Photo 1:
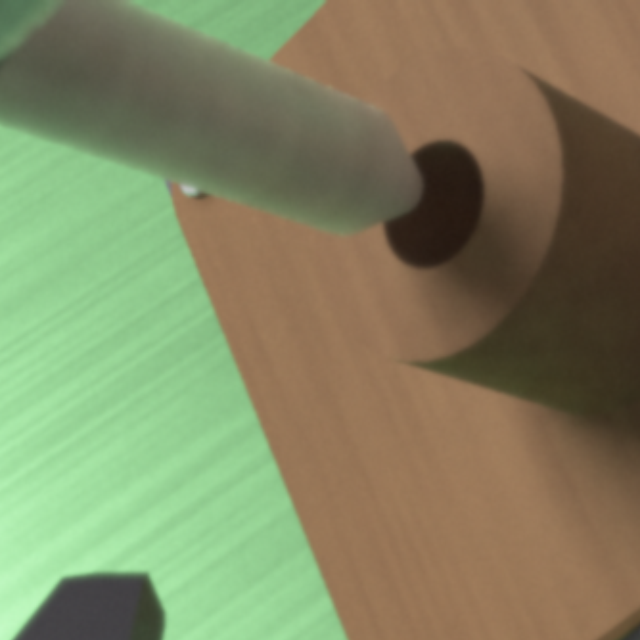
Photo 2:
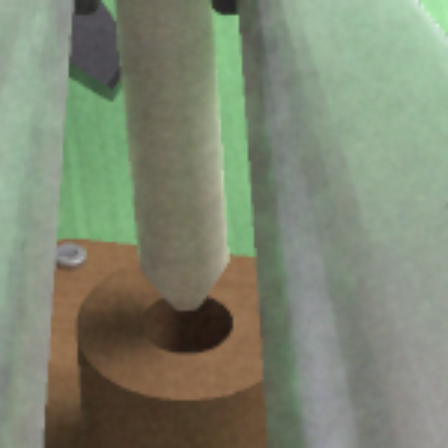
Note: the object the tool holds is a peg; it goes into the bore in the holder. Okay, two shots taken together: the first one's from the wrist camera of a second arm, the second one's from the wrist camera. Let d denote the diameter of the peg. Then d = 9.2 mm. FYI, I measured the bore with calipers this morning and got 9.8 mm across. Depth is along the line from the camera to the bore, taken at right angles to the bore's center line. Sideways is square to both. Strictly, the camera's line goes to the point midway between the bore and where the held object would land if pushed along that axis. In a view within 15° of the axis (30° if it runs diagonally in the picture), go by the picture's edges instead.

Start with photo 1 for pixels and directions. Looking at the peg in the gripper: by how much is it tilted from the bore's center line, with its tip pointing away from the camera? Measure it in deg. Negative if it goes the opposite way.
+2.4

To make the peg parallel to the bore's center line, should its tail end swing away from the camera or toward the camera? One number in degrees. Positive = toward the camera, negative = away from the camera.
-2.4

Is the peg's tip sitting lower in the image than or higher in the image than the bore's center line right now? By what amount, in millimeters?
0.2 mm higher

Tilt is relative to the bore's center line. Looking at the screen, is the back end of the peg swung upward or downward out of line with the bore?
downward

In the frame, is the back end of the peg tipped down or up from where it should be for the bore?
down

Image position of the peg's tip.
[403, 189]

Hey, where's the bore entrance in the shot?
[432, 204]

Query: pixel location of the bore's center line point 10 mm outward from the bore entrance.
[338, 163]

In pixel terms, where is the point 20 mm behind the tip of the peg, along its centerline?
[195, 110]

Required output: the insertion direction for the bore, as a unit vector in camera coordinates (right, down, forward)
[0.54, 0.11, 0.84]

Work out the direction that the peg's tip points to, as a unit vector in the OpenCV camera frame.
[0.52, 0.07, 0.85]

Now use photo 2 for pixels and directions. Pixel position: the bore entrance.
[187, 323]

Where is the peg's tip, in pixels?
[186, 300]

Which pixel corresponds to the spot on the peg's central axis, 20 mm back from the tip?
[174, 145]

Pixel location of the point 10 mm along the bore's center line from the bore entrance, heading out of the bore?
[186, 251]

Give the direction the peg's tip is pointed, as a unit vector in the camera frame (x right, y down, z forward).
[0.07, 0.91, 0.41]

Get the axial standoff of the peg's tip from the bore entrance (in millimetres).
3.4

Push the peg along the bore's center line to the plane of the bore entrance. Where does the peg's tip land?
[186, 324]

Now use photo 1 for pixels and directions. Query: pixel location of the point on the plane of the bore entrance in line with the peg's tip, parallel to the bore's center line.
[434, 202]
